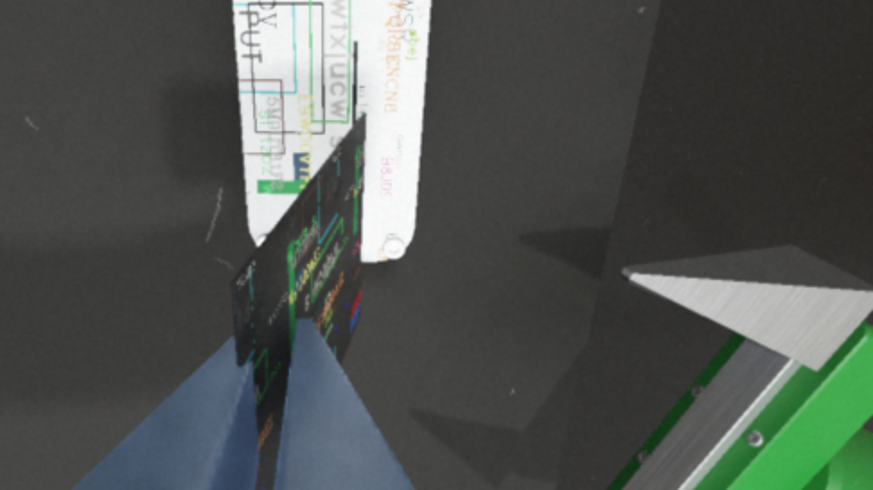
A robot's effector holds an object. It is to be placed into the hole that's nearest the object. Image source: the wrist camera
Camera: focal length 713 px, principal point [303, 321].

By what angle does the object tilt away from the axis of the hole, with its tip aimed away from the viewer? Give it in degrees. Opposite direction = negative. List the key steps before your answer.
Tip at [361, 223]
50 mm back along its center line: [308, 324]
If it were straight, that would be at [353, 340]
The difference has a component of 9.8 px toward the viewer
At about 4.38 px/mm, that's 9.8 / 4.38 = 2.2 mm
Its back end leans asin(2.2 / 50) = 3° that way, so its tip points away from the viewer
Answer: 3
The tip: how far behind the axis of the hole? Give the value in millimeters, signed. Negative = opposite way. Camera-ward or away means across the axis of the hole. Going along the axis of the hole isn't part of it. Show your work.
Tip at [361, 223], hole at [353, 144]
Gap along the axis ≈ 30.7 mm
Pushed straight in, it lands at [364, 175]
Its miss has a component of 29.9 px away from the viewer
Scale that way ≈ 3.45 px/mm
Offset = 29.9 / 3.45 = 8.7 mm
Answer: 8.7
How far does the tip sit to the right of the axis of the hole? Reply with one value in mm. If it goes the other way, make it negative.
3.8
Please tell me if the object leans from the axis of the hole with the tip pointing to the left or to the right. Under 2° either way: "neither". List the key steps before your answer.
Tip at [361, 223]
50 mm back along its center line: [308, 324]
If it were straight, that would be at [353, 340]
The difference has a component of 45.6 px to the left
At about 5.34 px/mm, that's 45.6 / 5.34 = 8.5 mm
Its back end leans asin(8.5 / 50) = 10° that way, so its tip points to the right
Answer: Right
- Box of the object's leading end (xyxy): [356, 118, 366, 313]
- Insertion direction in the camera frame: [0.10, -0.55, 0.83]
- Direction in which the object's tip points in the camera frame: [0.26, -0.49, 0.83]
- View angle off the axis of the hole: 20°
